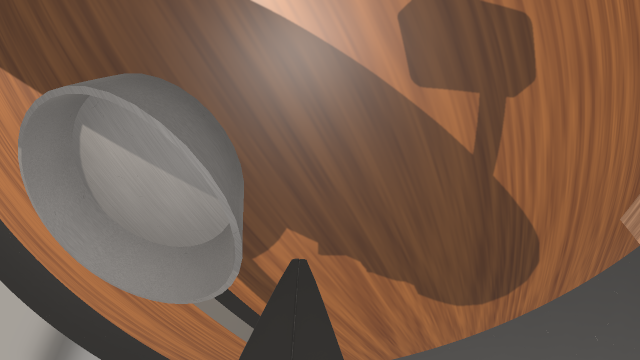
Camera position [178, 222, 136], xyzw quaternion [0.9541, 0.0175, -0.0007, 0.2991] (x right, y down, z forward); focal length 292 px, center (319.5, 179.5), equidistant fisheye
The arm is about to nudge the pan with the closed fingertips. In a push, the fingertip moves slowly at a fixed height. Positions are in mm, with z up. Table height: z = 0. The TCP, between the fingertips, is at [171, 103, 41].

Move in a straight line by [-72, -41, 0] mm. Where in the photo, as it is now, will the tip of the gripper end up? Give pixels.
[192, 293]

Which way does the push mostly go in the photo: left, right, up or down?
left

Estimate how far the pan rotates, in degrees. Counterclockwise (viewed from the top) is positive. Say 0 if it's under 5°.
-17

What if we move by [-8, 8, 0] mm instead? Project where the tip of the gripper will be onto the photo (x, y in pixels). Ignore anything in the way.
[283, 253]

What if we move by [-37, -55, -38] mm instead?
[255, 267]

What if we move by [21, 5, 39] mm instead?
[345, 328]

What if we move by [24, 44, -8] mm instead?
[355, 187]
